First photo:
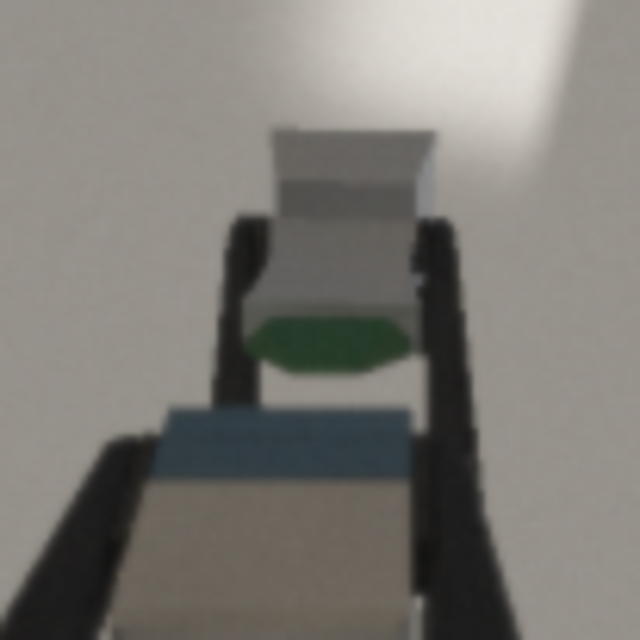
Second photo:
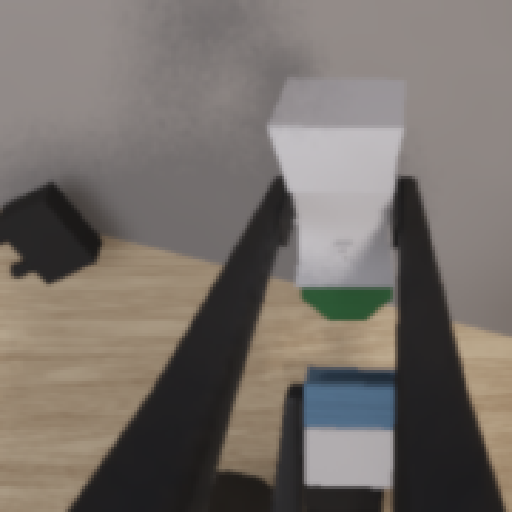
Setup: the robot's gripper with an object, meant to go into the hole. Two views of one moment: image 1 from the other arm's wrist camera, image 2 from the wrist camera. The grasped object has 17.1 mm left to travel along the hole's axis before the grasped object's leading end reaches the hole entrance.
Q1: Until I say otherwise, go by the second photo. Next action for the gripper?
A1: Move the object 2.0 mm to the right and 3.1 mm away from the viewer. Then push it straight in.
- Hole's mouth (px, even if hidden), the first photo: [291, 434]
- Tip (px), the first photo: [323, 371]
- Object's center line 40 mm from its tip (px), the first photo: [350, 219]
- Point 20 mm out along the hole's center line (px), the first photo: [306, 327]
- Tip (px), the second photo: [347, 319]
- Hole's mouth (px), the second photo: [357, 376]
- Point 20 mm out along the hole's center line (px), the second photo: [358, 296]
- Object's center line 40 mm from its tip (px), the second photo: [342, 131]
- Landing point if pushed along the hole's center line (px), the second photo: [347, 388]
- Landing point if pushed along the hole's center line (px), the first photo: [312, 466]
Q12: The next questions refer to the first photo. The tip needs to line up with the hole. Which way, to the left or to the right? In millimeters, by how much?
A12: Left, 2.2 mm
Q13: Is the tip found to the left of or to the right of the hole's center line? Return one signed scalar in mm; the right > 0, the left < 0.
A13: 2.2
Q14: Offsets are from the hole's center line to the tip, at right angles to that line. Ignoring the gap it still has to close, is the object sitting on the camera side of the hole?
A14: No
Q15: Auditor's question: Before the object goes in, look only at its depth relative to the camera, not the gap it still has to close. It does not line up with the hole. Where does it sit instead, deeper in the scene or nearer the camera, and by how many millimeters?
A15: Deeper in the scene, 3.0 mm
